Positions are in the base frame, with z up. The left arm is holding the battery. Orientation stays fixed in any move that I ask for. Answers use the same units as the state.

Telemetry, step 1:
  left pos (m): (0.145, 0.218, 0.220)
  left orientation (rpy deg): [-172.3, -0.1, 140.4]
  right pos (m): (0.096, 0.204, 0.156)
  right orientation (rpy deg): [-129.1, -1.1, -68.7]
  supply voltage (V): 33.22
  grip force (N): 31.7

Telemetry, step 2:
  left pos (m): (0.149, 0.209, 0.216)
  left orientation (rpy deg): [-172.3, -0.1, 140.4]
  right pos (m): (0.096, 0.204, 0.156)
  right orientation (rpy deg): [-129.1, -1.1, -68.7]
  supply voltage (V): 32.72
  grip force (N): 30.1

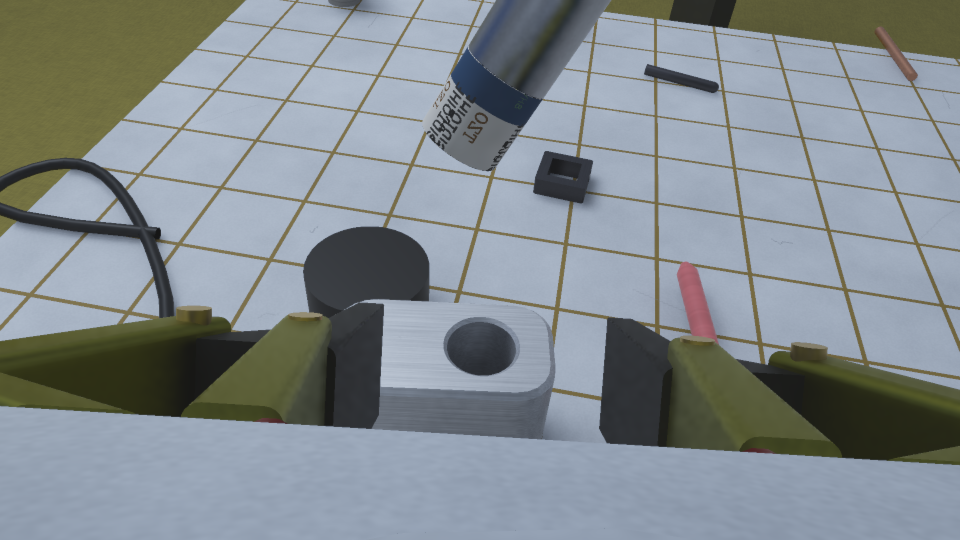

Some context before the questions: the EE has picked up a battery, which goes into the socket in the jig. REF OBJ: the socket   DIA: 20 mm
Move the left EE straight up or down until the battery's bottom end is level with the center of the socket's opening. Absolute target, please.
(0.149, 0.209, 0.145)

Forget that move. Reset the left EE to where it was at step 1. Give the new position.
(0.145, 0.218, 0.220)

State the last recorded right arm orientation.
[-129.1, -1.1, -68.7]
